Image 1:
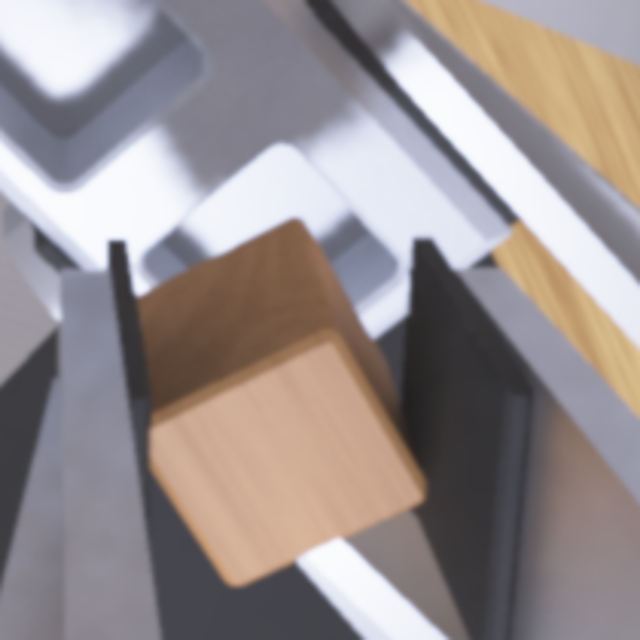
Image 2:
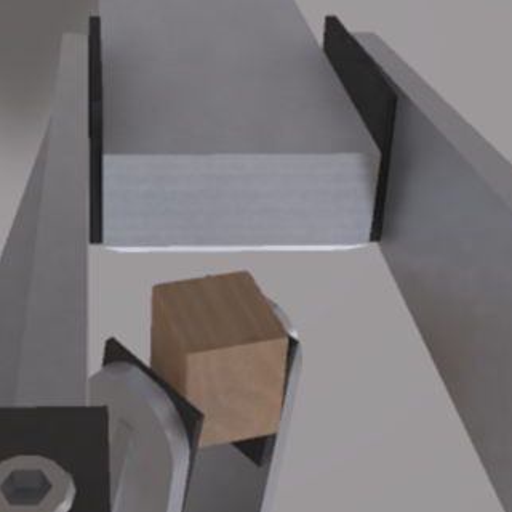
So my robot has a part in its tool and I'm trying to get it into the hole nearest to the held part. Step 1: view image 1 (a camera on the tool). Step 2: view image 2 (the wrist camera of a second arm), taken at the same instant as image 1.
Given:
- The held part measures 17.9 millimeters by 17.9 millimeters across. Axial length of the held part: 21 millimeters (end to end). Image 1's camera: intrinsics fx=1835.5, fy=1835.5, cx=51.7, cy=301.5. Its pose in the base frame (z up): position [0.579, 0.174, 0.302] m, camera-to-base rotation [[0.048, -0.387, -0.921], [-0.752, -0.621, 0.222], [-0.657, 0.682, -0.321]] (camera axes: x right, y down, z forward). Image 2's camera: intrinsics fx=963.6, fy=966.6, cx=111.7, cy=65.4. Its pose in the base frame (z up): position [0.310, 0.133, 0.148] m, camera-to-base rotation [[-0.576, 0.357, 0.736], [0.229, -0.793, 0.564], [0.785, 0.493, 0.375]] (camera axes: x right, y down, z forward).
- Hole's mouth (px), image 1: [271, 267]
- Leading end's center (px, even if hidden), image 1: [253, 334]
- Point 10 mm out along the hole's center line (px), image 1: [283, 314]
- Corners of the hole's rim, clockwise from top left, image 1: [134, 264], [284, 140], [408, 271], [259, 385]
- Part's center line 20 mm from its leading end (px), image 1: [280, 459]
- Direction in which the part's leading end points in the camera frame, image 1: [-0.01, -0.47, 0.88]
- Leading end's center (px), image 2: [218, 306]
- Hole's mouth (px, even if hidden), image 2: [238, 200]
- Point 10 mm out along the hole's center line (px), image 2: [235, 257]
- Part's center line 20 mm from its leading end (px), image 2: [212, 401]
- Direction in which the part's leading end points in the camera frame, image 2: [0.00, -0.91, -0.41]
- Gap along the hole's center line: 25 mm
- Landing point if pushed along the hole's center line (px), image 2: [226, 172]
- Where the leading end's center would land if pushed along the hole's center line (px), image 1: [226, 210]

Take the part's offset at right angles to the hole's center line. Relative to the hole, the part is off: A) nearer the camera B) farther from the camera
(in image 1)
A

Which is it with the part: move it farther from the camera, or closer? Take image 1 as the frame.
Move it farther from the camera, 7 mm.

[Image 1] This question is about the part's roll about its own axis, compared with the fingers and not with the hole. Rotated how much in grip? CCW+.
+30°

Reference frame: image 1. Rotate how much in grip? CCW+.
-30°

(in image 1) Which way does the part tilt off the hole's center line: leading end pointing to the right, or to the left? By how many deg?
0 degrees

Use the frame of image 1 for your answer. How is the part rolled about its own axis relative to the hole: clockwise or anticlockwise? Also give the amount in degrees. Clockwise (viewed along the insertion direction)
Clockwise, 13 degrees

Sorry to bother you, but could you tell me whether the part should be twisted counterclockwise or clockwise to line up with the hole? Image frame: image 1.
Counterclockwise

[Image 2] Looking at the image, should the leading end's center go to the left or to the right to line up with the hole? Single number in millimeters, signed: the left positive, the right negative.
-2
